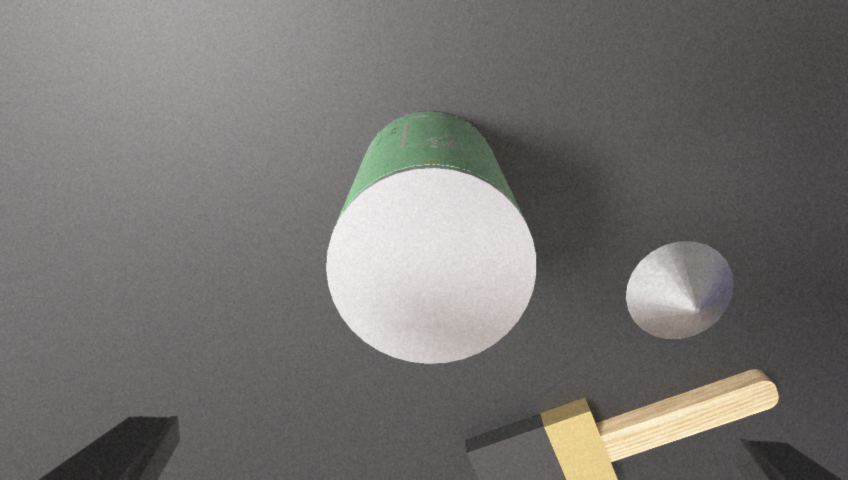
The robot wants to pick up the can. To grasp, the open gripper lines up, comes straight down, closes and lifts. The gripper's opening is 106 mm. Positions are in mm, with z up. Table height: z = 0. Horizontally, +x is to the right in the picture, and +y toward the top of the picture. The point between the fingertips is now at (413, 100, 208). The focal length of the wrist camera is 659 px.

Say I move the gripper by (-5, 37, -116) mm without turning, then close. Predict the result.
It slips out as the fingers close.

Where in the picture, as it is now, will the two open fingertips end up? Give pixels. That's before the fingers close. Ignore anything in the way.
(271, 129) and (584, 143)

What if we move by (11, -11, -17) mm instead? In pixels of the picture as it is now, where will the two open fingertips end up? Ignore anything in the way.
(261, 425) and (742, 444)

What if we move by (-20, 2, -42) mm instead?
(159, 317) and (583, 335)

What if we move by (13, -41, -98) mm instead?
(330, 360) and (631, 372)

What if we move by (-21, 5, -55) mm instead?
(171, 286) and (567, 303)
